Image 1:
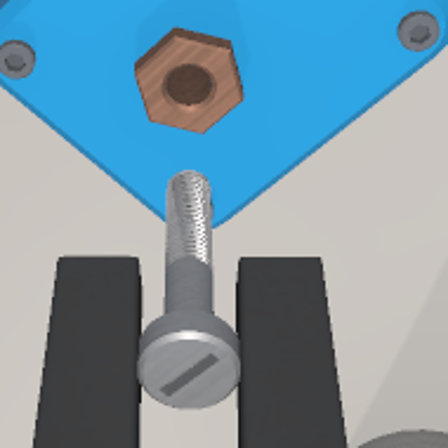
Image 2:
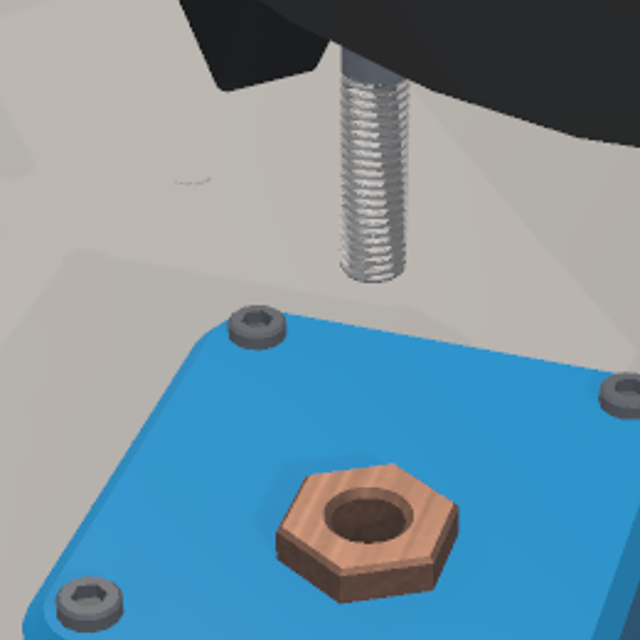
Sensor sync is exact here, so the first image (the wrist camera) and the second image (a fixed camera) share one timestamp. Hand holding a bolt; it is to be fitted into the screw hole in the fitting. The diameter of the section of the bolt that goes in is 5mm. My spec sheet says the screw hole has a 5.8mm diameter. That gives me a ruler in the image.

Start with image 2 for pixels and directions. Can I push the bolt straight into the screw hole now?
Yes. It's lined up and straight, so push it straight in.
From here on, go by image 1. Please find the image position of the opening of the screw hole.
(189, 88)
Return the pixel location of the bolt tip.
(188, 187)
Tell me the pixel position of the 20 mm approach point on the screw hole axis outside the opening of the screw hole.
(189, 172)
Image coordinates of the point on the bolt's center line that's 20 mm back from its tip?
(188, 298)
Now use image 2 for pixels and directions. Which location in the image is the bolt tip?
(372, 266)
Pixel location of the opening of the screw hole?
(368, 514)
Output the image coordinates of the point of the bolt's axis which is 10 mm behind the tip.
(374, 147)
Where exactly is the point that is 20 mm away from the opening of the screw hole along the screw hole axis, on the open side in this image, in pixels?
(371, 300)
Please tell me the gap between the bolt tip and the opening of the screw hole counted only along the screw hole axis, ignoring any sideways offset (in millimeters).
23.1
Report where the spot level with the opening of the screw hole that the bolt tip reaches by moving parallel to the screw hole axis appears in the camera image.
(368, 515)
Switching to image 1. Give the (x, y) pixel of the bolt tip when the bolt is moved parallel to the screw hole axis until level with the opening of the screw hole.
(188, 88)
